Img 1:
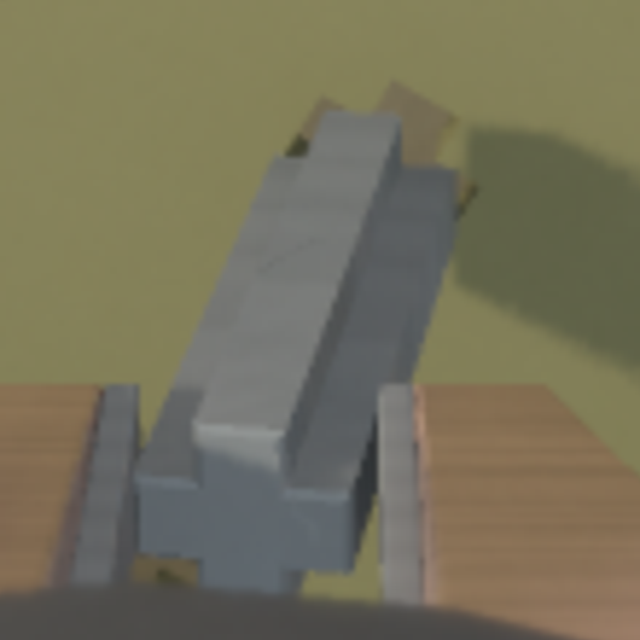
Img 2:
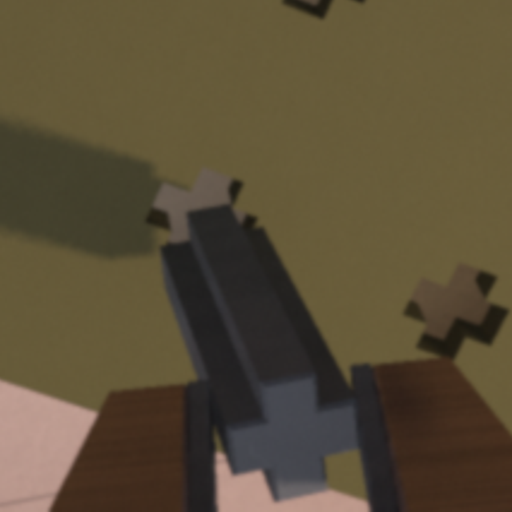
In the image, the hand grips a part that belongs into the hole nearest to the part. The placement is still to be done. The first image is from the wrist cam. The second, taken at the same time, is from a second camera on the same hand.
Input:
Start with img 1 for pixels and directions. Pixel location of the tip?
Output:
x=365, y=193
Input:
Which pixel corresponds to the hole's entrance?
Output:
x=381, y=172
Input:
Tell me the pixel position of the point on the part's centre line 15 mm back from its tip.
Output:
x=304, y=356
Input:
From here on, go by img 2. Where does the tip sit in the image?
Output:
x=213, y=255
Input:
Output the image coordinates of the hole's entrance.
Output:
x=202, y=219
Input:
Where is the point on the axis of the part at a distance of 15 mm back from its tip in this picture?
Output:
x=252, y=342
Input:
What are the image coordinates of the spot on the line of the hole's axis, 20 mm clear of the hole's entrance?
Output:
x=229, y=351
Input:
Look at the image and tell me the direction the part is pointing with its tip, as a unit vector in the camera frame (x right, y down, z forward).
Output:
[-0.19, -0.18, 0.97]
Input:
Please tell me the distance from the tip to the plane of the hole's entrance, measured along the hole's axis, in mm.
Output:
4.5
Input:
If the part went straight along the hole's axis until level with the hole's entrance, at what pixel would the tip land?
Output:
x=207, y=228
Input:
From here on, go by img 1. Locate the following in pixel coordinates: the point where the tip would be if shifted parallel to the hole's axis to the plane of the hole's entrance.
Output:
x=373, y=155
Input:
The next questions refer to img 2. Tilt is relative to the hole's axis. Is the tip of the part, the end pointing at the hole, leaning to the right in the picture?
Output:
No
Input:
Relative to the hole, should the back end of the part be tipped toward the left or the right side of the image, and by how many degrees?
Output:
Toward the left side, 5 degrees
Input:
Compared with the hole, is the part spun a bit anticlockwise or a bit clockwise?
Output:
anticlockwise
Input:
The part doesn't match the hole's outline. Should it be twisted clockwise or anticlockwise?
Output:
clockwise
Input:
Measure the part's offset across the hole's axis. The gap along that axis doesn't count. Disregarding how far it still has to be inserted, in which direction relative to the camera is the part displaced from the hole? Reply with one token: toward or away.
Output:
away
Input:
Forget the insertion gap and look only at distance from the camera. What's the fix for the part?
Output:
Move it toward the camera.
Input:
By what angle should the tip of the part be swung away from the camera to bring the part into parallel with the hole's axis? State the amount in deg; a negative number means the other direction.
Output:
-3
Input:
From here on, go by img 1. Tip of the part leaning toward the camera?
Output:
Yes
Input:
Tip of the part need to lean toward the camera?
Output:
No
